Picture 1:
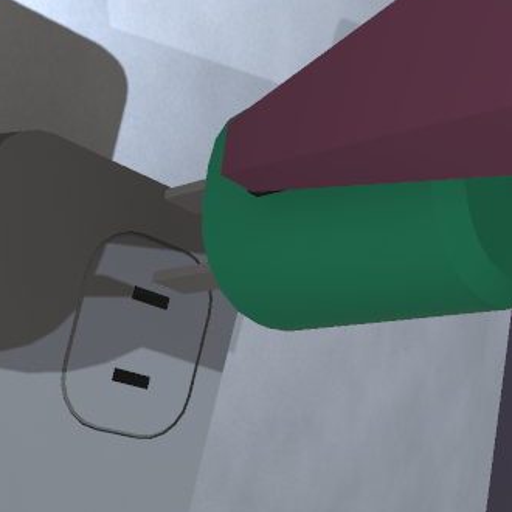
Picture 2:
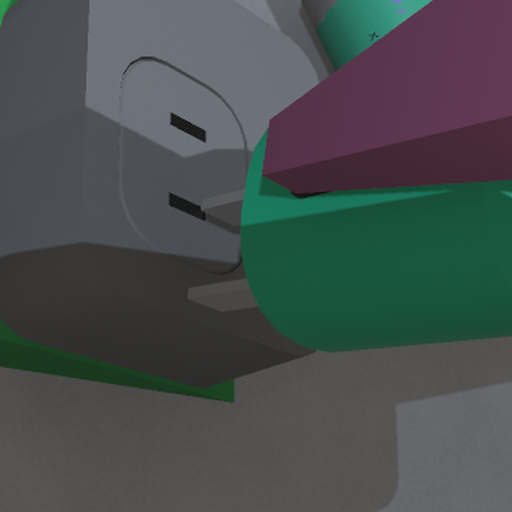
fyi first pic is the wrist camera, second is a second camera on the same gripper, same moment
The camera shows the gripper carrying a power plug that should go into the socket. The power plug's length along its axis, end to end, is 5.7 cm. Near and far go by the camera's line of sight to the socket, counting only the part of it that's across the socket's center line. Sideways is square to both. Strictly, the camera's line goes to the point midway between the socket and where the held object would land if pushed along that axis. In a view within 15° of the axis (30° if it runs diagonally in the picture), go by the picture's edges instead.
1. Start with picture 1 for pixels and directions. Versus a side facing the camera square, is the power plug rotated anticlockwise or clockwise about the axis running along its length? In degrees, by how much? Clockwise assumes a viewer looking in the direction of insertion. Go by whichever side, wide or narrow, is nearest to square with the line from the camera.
clockwise, 28 deg
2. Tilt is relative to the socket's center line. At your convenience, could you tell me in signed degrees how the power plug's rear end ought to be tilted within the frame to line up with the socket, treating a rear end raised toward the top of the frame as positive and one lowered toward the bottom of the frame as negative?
-10°
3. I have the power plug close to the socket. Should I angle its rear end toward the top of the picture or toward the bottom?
Bottom
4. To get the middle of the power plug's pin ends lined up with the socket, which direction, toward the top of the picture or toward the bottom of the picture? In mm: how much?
down, 14.8 mm
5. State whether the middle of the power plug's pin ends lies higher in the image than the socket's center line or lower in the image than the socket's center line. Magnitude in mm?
higher, 14.8 mm
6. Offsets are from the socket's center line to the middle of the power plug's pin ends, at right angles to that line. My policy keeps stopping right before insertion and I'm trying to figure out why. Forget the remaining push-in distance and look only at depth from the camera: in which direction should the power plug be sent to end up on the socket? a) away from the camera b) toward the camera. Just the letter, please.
b
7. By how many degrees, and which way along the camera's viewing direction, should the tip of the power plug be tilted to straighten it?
3° away from the camera
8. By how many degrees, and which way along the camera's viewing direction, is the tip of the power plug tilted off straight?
3° toward the camera
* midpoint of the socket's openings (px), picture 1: [141, 338]
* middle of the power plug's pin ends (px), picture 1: [173, 242]
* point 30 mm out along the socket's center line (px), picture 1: [276, 362]
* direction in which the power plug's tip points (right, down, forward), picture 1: [-0.74, 0.00, 0.67]
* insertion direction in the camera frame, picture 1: [-0.70, -0.17, 0.69]
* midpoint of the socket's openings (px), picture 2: [187, 166]
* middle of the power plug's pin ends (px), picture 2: [210, 256]
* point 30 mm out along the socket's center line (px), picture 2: [345, 83]
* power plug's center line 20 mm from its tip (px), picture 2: [313, 236]
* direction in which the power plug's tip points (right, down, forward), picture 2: [-0.74, 0.00, 0.67]
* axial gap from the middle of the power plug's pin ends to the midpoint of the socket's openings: 3.7 mm
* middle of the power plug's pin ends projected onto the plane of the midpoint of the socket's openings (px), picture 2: [192, 264]
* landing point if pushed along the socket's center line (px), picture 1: [158, 241]
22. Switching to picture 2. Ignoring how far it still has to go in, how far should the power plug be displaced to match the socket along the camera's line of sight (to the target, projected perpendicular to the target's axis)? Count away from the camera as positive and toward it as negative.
+8.3 mm
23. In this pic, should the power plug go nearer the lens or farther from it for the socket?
Farther
